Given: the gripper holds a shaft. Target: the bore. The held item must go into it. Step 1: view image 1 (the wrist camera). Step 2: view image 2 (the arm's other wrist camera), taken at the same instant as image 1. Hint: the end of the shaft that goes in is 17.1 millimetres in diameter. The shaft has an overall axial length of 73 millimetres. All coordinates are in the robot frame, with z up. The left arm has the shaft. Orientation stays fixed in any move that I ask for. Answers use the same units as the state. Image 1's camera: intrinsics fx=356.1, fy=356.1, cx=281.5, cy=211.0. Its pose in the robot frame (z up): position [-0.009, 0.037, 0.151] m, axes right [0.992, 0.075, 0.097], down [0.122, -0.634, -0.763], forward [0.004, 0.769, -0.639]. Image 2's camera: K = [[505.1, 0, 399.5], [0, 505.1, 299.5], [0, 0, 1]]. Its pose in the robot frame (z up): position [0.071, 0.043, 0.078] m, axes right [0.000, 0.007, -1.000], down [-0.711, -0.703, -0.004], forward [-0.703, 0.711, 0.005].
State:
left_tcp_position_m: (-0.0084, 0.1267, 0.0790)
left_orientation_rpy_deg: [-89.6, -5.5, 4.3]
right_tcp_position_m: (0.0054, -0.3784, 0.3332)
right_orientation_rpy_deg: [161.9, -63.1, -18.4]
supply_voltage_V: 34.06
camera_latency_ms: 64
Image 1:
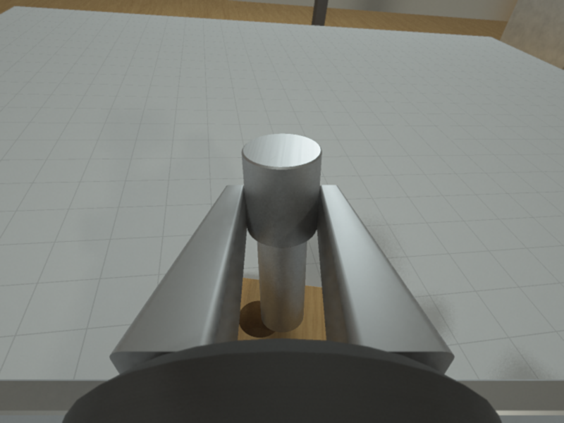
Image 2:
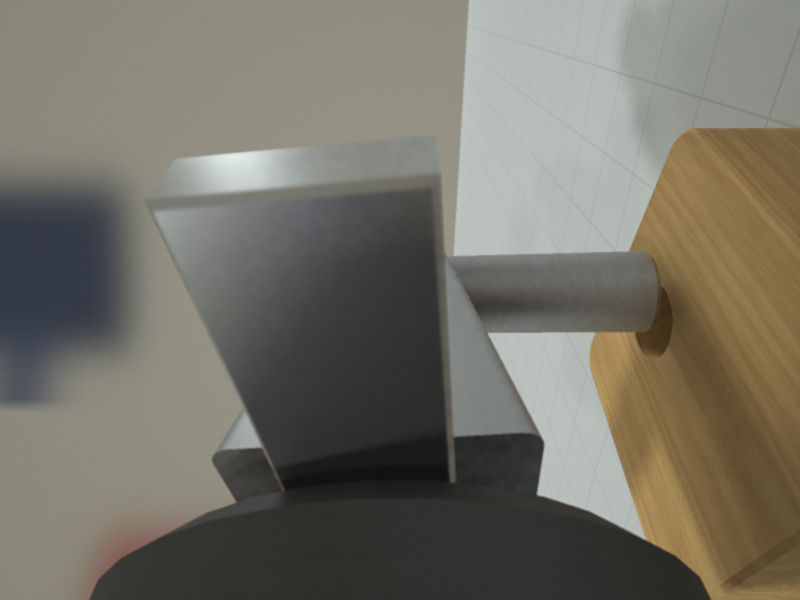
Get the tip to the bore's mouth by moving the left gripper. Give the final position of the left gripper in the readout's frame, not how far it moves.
(-0.0175, 0.1271, 0.0749)
